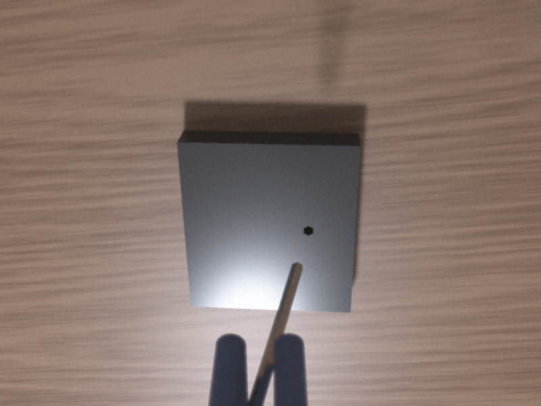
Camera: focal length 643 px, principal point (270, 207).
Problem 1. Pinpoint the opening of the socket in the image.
(308, 230)
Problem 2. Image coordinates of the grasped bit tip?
(297, 266)
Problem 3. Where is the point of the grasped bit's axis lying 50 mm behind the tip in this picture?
(259, 391)
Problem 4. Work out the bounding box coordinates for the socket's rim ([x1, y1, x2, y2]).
[303, 226, 313, 235]
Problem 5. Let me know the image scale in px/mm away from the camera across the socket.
2.6
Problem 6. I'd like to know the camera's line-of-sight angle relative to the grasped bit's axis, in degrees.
34 degrees
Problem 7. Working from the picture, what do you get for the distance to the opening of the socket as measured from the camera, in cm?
21.2 cm
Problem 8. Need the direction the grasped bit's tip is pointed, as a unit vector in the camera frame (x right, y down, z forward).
[0.20, -0.46, 0.87]
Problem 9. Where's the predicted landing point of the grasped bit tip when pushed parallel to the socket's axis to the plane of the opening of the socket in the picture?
(301, 214)
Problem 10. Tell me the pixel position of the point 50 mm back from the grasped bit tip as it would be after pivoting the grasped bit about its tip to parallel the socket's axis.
(287, 393)
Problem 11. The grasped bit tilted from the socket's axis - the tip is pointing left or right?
right
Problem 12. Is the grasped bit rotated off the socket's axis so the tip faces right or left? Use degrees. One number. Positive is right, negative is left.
7
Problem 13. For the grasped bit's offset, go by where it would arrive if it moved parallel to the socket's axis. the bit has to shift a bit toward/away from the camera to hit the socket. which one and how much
away, 6 mm
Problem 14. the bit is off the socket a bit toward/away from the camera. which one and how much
toward, 6 mm
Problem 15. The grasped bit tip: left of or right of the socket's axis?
left
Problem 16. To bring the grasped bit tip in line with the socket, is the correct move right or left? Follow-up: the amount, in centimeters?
right, 0.3 cm
